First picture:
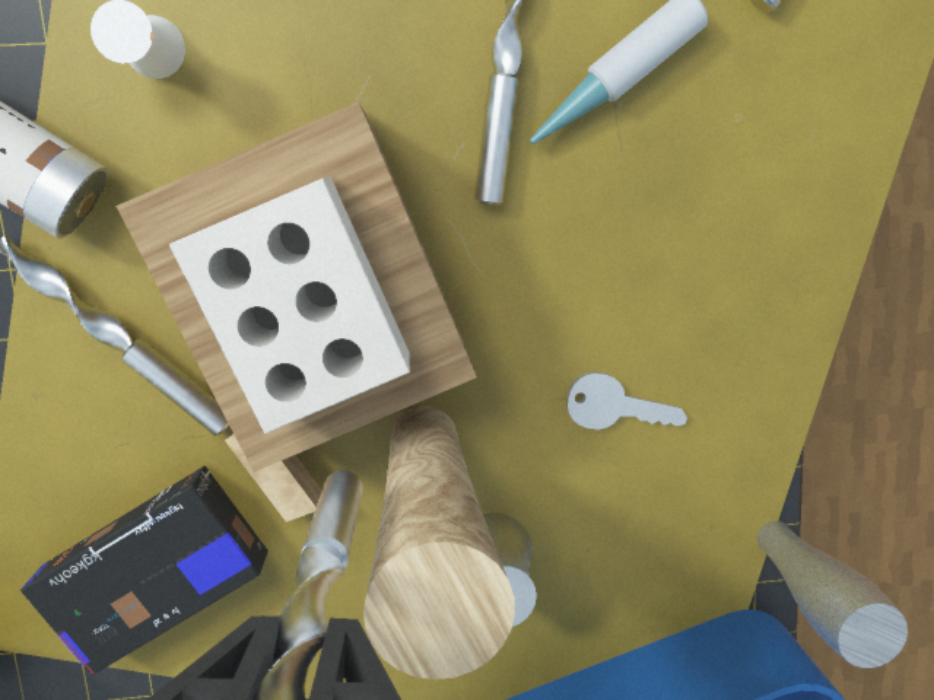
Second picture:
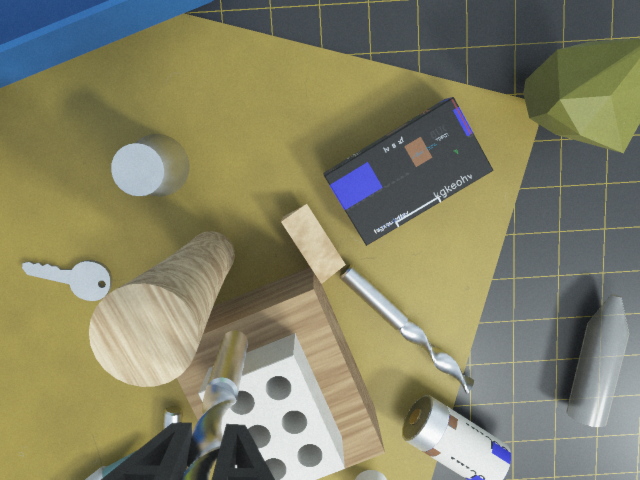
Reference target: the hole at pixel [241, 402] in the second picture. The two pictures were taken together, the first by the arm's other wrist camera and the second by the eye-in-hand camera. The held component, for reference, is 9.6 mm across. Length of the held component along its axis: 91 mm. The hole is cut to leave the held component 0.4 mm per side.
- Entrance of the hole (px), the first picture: [342, 358]
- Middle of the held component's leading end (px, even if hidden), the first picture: [343, 487]
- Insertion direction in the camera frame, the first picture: [-0.08, -0.22, 0.97]
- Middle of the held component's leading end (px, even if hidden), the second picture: [235, 341]
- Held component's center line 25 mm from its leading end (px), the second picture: [227, 371]
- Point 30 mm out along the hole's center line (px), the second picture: [231, 443]
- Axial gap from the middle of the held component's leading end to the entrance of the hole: 12.3 mm
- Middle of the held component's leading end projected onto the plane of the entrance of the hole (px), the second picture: [239, 330]
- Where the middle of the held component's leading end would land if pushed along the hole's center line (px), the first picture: [346, 469]
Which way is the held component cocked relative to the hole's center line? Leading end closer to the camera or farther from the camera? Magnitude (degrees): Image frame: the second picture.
0.3 degrees closer
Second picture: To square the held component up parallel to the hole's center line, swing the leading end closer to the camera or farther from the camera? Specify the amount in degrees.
0.3 degrees farther
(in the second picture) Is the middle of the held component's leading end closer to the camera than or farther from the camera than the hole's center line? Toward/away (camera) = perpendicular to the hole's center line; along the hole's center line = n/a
Closer
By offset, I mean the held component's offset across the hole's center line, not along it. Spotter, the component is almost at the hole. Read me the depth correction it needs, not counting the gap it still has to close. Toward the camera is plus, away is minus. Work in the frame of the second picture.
-28.9 mm
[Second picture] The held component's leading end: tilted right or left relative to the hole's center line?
Left
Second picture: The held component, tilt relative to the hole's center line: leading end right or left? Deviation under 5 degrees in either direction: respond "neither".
neither
